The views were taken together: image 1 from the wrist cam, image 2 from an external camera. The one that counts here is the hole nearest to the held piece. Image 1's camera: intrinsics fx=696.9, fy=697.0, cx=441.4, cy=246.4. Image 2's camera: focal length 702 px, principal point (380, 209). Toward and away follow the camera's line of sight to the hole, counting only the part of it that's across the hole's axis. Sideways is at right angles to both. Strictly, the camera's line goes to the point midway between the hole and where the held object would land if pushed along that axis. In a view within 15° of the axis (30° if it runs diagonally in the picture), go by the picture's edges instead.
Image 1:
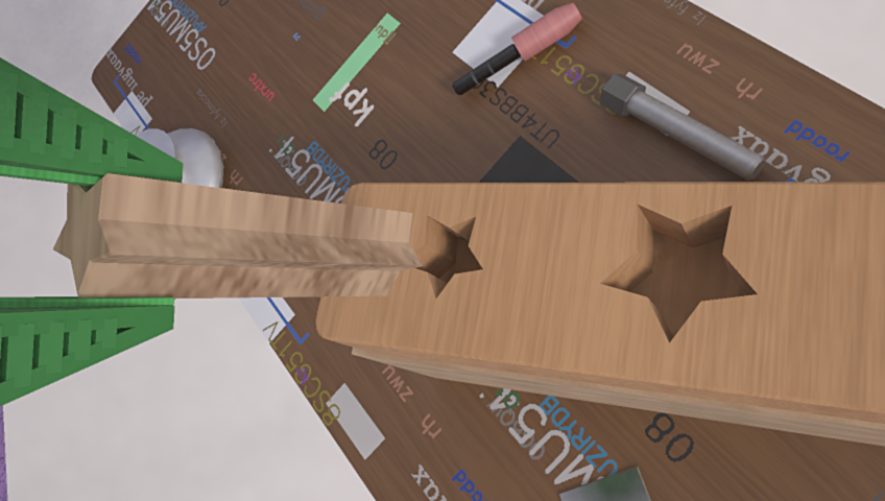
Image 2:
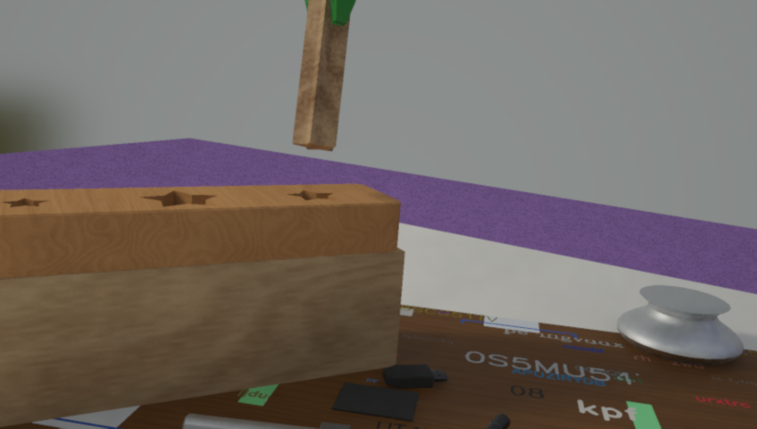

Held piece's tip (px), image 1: (391, 250)
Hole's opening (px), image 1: (444, 252)
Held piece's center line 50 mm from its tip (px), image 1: (199, 238)
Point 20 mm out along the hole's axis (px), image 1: (406, 228)
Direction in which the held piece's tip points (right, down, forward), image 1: [0.61, 0.05, 0.79]
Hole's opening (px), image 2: (312, 195)
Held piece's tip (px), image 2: (315, 147)
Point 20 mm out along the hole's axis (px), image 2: (315, 151)
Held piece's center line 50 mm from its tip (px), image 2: (327, 39)
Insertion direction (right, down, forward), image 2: [-0.07, 0.97, 0.21]
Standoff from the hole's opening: 20.9 mm
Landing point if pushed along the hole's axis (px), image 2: (313, 192)
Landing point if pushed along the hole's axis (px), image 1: (432, 273)
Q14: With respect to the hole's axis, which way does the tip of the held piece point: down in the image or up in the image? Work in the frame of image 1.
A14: Up
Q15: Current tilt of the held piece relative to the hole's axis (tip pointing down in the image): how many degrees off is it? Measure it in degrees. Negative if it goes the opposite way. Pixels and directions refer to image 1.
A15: -17
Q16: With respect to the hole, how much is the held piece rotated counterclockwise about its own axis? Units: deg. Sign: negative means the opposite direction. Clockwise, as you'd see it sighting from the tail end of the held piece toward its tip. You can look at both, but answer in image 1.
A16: -1
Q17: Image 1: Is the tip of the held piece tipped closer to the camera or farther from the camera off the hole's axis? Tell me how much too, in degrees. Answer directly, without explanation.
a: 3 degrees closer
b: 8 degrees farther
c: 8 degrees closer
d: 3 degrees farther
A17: a
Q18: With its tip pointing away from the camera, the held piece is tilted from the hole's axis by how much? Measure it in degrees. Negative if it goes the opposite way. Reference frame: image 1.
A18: -3
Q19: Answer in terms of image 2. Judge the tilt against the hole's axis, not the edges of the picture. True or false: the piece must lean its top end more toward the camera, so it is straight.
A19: True
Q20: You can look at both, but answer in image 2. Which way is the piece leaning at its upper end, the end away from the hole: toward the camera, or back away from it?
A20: Back away from it
